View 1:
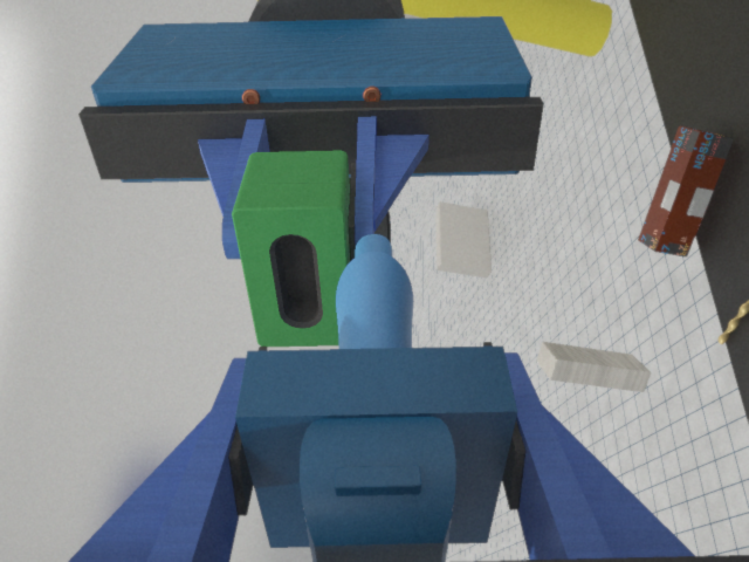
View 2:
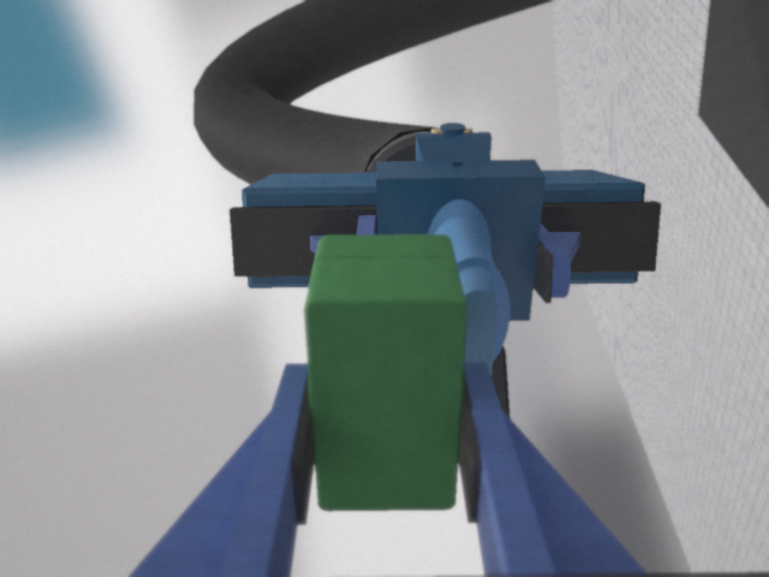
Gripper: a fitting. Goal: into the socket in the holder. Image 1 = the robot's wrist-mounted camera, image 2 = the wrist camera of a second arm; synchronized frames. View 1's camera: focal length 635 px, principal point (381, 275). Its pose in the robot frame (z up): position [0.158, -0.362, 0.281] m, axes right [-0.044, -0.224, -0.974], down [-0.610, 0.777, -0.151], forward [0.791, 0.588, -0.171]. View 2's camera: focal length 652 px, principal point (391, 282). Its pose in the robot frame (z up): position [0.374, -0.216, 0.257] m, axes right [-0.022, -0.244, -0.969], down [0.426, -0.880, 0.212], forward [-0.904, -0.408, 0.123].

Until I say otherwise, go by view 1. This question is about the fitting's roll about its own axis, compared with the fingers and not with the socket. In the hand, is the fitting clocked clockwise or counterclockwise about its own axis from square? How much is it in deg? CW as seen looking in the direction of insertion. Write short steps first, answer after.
Across its tip, its midline runs from (357, 277) to (391, 276)
Square in the fingers, that would run from (357, 277) to (391, 276)
So it's rolled about 0°
Answer: 0°

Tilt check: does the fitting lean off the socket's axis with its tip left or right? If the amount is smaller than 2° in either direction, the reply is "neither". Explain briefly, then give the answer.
Tip at (374, 276)
50 mm back along its center line: (378, 492)
If it were straight, that would be at (375, 484)
The difference has a component of 4.6 px right
At about 6.44 px/mm, that's 4.6 / 6.44 = 0.7 mm
Its tail end leans asin(0.7 / 50) = 1° that way, so its tip points left
Answer: neither

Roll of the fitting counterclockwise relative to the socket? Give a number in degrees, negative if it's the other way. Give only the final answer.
-1

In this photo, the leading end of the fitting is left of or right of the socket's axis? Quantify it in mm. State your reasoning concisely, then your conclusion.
Tip at (374, 276), socket at (297, 284)
Gap along the axis ≈ 2.7 mm
Pushed straight in, it lands at (374, 269)
Its miss has a component of 75.8 px right
Scale that way ≈ 4.57 px/mm
Offset = 75.8 / 4.57 = 16.6 mm
Answer: Right, 16.6 mm

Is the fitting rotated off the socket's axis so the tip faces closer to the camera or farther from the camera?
Closer

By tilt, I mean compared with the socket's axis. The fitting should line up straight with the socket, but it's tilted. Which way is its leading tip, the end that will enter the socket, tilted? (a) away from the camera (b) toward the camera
b

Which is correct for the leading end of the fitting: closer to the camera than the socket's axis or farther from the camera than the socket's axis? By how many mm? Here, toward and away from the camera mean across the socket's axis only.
Closer, 5.9 mm

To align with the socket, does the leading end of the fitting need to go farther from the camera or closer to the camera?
Farther
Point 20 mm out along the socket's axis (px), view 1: (287, 349)
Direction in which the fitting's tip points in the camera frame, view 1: [-0.02, -0.67, 0.74]
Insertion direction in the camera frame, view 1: [-0.01, -0.63, 0.77]
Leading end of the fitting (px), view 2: (475, 343)
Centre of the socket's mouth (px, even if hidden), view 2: (385, 334)
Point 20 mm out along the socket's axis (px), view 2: (385, 285)
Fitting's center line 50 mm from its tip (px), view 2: (453, 232)
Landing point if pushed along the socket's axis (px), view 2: (477, 350)

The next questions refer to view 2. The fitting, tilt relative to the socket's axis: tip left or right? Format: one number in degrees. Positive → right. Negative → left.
-1

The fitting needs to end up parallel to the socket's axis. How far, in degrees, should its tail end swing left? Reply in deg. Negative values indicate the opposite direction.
1
